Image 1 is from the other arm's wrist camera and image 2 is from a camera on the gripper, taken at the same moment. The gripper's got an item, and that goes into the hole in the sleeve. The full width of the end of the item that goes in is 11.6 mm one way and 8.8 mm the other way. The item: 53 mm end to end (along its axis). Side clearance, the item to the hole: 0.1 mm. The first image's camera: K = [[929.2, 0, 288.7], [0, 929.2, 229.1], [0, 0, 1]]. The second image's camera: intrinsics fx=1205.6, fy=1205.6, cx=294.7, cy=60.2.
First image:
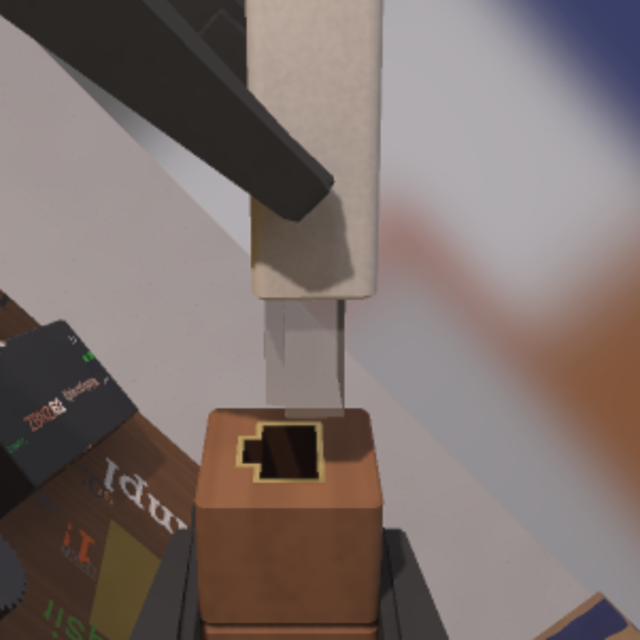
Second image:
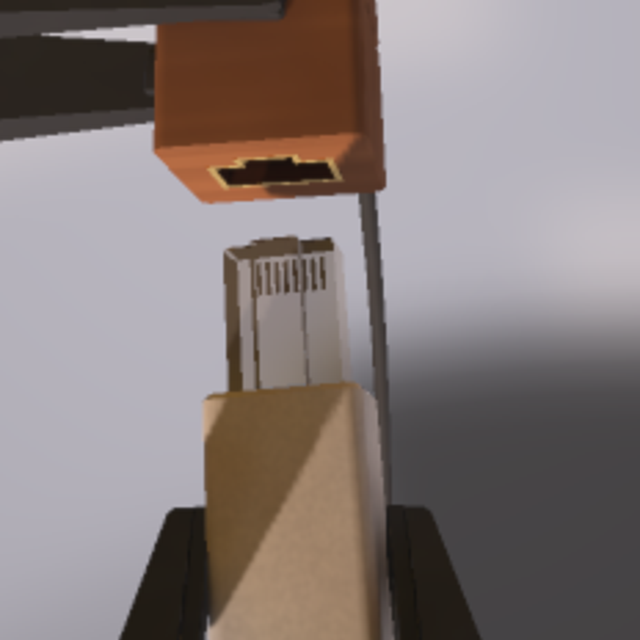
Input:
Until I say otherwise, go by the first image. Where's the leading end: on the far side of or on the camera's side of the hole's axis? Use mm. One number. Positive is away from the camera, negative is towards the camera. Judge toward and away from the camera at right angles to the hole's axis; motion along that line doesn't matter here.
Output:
0.2
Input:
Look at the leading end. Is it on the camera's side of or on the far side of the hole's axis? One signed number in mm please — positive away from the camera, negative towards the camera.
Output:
0.2
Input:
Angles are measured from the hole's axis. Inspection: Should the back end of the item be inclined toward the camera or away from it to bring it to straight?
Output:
The back end should be inclined 2° toward the camera.
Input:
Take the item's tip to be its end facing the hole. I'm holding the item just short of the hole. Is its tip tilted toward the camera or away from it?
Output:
Toward the camera.
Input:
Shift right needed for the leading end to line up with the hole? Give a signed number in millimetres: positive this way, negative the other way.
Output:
-2.8
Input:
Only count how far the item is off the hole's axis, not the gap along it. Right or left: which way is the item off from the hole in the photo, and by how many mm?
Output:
Right, 2.8 mm
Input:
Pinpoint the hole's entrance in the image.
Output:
[289, 451]
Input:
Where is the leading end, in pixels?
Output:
[312, 395]
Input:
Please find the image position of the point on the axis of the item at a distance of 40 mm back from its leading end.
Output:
[312, 55]
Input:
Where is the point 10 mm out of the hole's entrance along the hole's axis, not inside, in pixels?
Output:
[289, 377]
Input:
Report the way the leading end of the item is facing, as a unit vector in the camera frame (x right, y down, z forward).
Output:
[0.01, 0.96, 0.29]
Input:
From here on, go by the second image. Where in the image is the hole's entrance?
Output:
[276, 173]
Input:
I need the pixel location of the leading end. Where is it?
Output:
[283, 249]
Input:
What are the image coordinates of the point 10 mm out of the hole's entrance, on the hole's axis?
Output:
[278, 267]
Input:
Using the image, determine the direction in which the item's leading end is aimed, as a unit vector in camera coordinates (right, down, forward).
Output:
[-0.06, -0.92, 0.38]
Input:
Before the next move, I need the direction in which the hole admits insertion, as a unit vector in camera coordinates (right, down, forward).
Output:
[-0.02, -0.93, 0.37]
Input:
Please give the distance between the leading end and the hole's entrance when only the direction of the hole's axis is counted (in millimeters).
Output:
7.5 mm
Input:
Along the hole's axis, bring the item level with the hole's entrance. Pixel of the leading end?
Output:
[282, 180]
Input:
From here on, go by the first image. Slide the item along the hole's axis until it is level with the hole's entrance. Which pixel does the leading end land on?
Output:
[311, 450]
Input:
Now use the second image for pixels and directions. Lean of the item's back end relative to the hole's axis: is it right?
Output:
yes
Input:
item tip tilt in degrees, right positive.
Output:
-2
